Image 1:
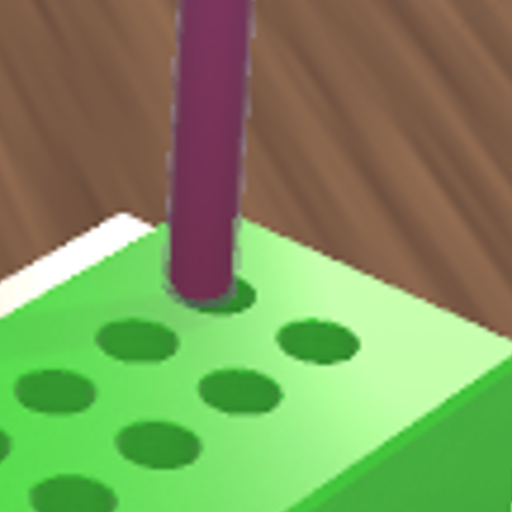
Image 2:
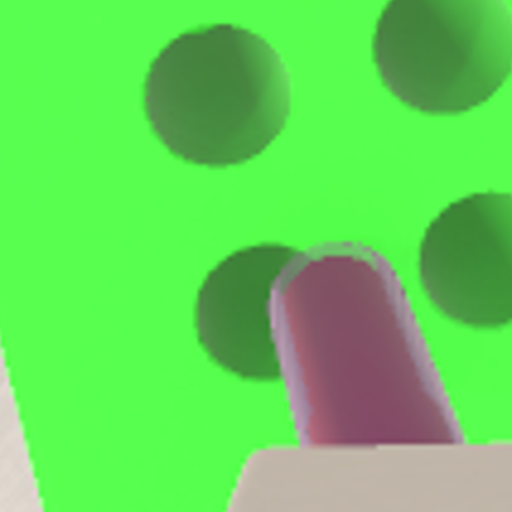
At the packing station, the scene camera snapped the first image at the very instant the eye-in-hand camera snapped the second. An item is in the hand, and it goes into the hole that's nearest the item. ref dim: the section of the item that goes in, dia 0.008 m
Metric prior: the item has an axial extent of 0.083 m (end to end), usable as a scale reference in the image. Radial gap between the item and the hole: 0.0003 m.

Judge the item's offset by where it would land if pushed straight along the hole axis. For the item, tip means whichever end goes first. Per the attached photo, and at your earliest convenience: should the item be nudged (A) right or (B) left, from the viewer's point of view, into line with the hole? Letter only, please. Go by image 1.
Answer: A
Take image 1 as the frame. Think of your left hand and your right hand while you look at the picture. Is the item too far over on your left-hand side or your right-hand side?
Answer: It's too far over on the left-hand side.
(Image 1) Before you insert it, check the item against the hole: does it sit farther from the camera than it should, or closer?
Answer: Closer
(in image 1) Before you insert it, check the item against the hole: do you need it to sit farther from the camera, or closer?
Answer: Farther
